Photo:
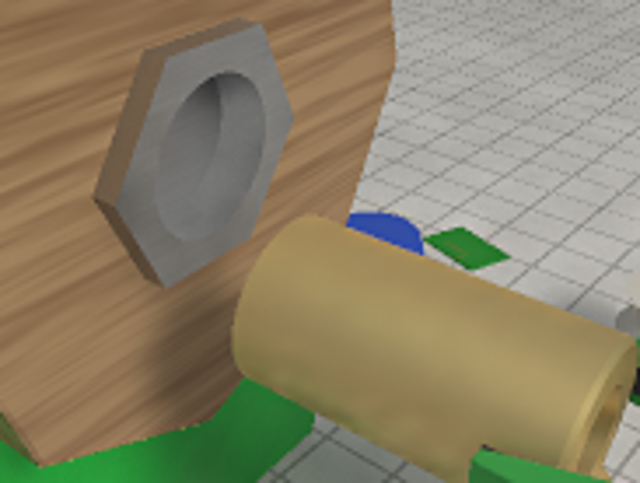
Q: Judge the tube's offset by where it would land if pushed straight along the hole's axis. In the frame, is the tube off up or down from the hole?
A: down
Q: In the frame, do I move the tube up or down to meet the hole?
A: up
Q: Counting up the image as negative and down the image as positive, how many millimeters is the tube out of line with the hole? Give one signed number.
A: +19.9 mm
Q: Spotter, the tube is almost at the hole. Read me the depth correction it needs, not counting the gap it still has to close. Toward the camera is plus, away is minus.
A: -2.8 mm
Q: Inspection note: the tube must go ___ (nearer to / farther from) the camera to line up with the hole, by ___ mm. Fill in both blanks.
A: Farther from, 2.8 mm
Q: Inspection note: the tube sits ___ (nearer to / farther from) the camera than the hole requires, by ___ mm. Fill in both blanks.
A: Nearer to, 2.8 mm
